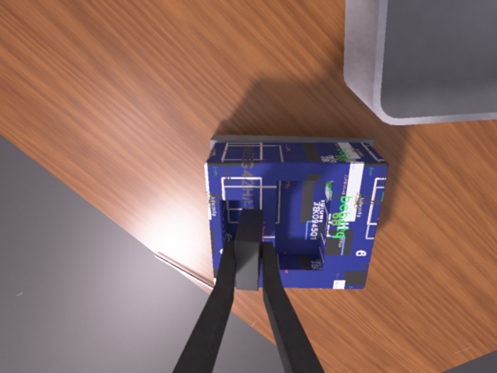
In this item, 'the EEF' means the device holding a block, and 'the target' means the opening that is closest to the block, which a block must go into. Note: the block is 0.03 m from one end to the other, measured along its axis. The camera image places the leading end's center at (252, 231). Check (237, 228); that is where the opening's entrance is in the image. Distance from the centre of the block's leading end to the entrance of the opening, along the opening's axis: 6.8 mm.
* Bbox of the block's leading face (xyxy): [243, 208, 262, 252]
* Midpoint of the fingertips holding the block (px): (248, 249)
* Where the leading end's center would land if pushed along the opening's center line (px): (252, 224)
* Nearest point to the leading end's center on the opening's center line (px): (237, 234)
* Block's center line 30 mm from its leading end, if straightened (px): (250, 267)
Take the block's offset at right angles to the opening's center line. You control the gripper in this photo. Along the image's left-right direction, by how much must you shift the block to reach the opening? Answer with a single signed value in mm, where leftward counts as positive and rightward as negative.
+8.5 mm
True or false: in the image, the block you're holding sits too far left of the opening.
False
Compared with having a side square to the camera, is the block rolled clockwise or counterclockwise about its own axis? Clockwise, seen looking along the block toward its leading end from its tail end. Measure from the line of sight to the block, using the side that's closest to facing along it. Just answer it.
Counterclockwise
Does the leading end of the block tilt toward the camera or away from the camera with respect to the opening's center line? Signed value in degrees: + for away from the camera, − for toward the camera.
0
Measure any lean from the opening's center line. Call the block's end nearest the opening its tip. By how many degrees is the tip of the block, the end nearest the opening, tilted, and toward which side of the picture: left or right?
3° to the right
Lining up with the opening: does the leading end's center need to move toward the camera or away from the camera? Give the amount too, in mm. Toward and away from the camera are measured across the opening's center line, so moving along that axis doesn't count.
Away, 3.3 mm
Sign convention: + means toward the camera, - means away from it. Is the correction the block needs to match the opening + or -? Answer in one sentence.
The correction is -.
